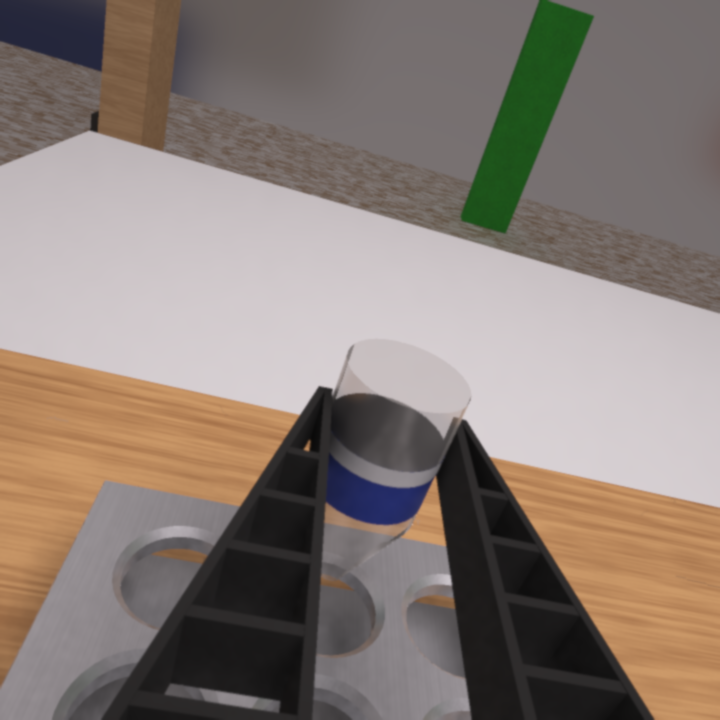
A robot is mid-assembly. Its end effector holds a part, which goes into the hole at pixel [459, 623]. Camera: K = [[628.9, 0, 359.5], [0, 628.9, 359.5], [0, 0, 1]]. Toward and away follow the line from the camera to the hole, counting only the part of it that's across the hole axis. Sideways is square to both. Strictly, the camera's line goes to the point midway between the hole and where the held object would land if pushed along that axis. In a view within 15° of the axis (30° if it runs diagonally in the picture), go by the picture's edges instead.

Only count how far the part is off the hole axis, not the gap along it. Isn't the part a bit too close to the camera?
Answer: Yes
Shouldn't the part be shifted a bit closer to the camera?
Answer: No
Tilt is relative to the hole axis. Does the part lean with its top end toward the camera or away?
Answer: away
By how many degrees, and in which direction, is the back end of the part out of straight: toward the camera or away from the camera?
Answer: 2°, away from the camera
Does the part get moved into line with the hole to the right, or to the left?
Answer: right
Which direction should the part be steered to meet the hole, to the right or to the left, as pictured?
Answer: It should be steered to the right.
